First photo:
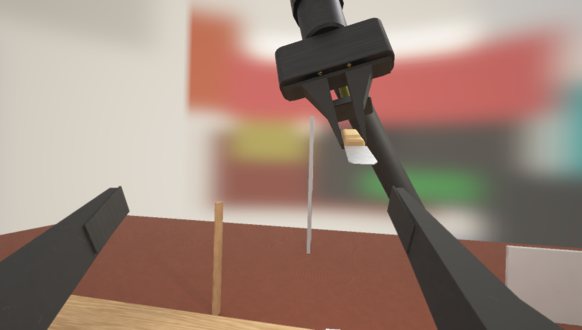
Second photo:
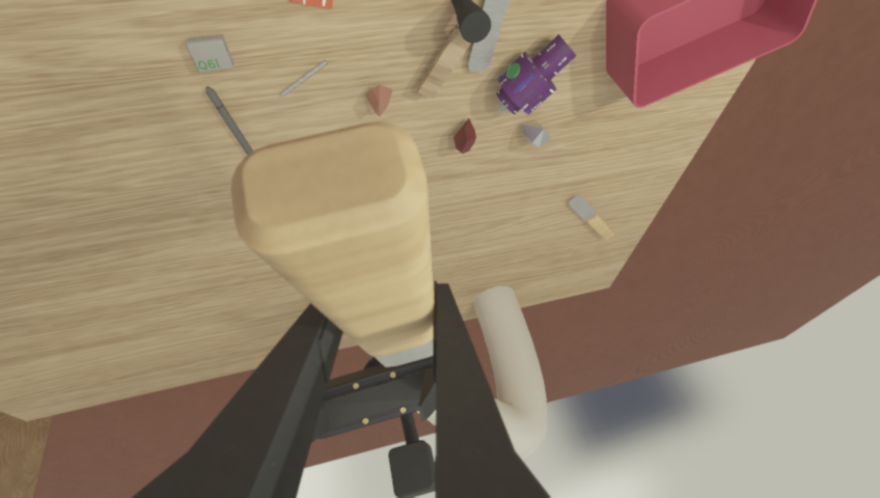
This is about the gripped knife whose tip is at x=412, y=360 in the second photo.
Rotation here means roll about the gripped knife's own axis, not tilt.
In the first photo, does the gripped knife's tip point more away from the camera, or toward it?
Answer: toward

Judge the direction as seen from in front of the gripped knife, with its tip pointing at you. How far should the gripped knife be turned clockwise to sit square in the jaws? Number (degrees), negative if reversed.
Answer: -15

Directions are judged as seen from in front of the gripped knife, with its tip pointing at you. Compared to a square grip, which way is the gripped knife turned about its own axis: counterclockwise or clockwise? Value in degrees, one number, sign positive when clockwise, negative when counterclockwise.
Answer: 15

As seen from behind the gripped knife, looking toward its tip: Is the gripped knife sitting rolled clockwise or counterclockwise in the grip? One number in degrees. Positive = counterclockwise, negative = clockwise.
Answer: 15

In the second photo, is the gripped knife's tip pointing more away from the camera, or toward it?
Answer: away
